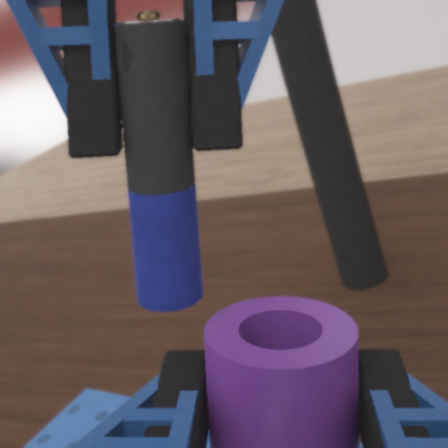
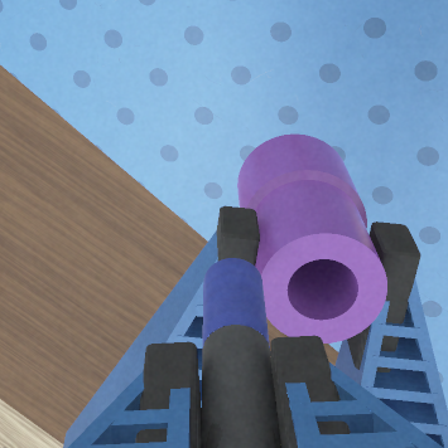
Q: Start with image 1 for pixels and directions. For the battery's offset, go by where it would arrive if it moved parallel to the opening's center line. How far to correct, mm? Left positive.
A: -17.0 mm

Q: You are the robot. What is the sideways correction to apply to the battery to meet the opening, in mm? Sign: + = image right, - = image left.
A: +17.0 mm

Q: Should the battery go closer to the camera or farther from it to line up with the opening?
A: Closer
